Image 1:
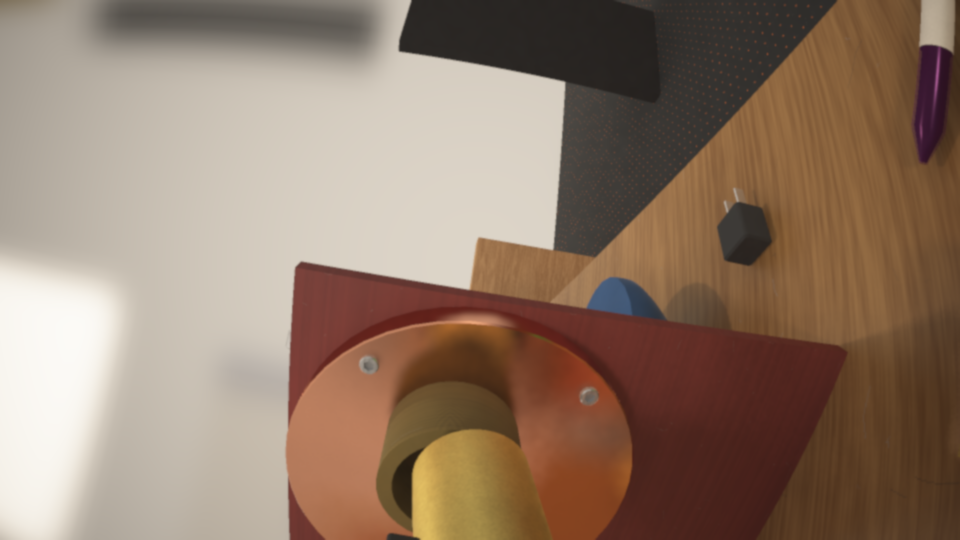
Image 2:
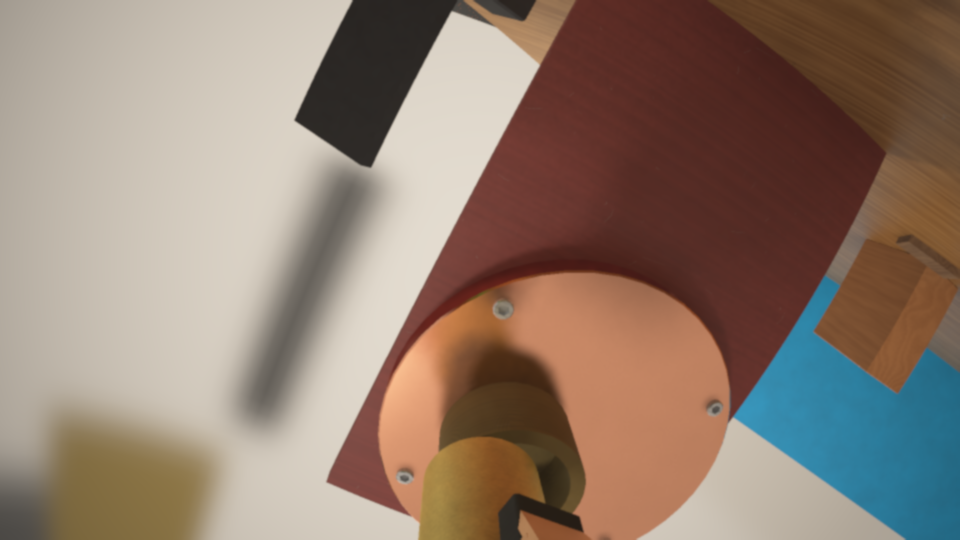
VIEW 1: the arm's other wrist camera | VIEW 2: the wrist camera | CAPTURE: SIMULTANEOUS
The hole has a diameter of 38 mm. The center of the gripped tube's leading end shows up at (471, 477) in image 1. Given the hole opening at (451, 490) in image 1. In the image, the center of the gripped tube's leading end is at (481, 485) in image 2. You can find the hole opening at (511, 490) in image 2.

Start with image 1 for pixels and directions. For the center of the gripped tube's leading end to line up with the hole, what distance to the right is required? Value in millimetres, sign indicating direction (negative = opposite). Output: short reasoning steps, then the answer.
Tip at (471, 477), hole at (451, 490)
Gap along the axis ≈ 8.3 mm
Pushed straight in, it lands at (470, 460)
Its miss has a component of 19.5 px to the right
Scale that way ≈ 3.23 px/mm
Offset = 19.5 / 3.23 = 6.0 mm
Final answer: -6.0
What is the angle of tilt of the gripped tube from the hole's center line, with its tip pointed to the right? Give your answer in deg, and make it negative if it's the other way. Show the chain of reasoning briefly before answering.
Tip at (471, 477)
20 mm back along its center line: (478, 523)
If it were straight, that would be at (472, 524)
The difference has a component of 6.2 px to the right
At about 3.84 px/mm, that's 6.2 / 3.84 = 1.6 mm
Its back end leans asin(1.6 / 20) = 5° that way, so its tip points to the left
Final answer: -5
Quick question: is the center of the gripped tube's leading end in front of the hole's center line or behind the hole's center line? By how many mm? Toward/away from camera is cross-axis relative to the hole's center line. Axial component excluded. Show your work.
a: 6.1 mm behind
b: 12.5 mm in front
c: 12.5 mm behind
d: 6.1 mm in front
Image 1: tip at (471, 477), hole at (451, 490)
Image 2: tip at (481, 485), hole at (511, 490)
Let g be the gap along the axis, d the offset away from image 1's camera, and s the offset to the right in image 1
s ≈ 6.0 mm
In image 1 it looks -4.1 mm out along the axis: 0.65 g + 0.76 d - 0.02 s = -4.1
In image 2 it looks -8.7 mm across the axis (right is positive): 0.9 d + 0.43 s = -8.7
Solving: g = 8.5 mm, d = -12.5 mm
Final answer: b
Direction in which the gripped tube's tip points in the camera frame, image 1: [-0.11, -0.27, 0.96]
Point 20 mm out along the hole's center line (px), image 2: (517, 534)
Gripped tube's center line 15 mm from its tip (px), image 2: (483, 516)
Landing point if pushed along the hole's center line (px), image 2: (480, 468)
